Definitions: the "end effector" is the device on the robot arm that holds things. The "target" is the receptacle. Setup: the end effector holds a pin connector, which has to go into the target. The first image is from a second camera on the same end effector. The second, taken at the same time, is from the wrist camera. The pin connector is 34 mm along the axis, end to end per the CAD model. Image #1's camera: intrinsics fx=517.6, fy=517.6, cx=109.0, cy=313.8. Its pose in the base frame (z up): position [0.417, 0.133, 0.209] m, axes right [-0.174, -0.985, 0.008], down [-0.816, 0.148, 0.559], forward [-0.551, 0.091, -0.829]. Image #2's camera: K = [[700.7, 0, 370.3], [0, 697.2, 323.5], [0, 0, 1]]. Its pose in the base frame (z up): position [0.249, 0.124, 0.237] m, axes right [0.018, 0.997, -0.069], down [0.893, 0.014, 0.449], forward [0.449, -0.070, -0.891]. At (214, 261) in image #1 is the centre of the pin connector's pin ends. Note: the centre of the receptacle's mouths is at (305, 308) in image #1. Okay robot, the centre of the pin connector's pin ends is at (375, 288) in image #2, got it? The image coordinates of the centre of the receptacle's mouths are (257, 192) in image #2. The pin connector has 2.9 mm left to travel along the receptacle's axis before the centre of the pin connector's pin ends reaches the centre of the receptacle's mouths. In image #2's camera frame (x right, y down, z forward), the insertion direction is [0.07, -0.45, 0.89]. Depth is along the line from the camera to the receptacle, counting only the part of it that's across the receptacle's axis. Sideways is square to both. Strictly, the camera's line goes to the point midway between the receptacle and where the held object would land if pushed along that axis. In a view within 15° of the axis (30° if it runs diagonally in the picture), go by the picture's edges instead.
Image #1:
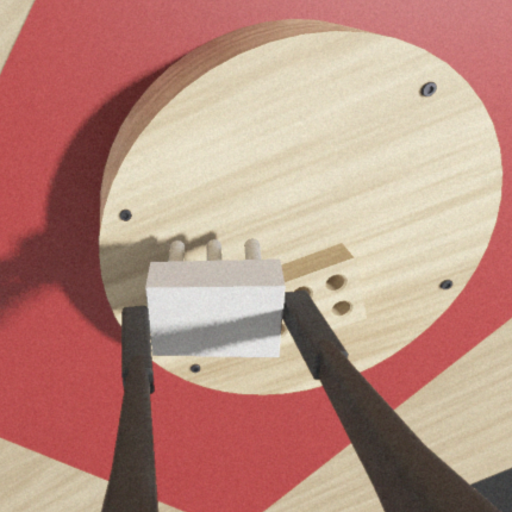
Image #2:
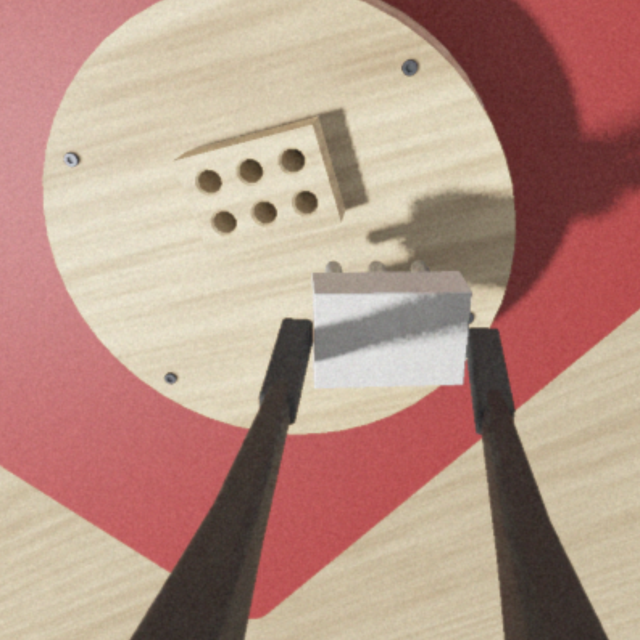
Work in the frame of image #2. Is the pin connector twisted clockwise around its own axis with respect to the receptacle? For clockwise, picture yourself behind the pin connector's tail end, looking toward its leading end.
Yes
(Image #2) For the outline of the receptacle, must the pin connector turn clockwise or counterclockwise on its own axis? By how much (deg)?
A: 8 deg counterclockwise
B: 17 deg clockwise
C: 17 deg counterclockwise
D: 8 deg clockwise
C
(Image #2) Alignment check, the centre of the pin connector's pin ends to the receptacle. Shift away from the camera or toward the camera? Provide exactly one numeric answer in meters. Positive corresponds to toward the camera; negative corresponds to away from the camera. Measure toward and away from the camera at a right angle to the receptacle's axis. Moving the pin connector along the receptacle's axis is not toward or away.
0.0121
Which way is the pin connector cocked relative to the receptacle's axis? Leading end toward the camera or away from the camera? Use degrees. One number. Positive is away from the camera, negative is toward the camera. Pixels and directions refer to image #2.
6
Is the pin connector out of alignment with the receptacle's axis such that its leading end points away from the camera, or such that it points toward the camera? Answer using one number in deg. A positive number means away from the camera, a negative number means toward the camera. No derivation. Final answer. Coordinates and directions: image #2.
6
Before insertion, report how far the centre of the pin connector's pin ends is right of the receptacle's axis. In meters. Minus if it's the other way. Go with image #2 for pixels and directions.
0.0399
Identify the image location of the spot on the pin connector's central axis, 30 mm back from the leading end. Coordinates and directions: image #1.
(213, 315)
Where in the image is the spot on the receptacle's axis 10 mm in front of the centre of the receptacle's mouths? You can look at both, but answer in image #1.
(314, 324)
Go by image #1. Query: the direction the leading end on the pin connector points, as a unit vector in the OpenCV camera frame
[0.16, -0.60, 0.78]
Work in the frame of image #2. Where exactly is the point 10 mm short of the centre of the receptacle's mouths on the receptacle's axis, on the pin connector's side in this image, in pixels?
(249, 203)
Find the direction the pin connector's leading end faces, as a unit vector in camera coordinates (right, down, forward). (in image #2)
[-0.11, -0.42, 0.90]
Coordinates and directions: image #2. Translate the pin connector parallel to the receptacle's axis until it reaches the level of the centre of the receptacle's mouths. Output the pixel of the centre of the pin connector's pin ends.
(376, 284)
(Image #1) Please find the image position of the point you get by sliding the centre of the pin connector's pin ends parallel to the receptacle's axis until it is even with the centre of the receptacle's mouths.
(212, 257)
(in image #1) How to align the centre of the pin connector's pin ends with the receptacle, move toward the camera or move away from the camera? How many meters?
Away, 0.0363 m
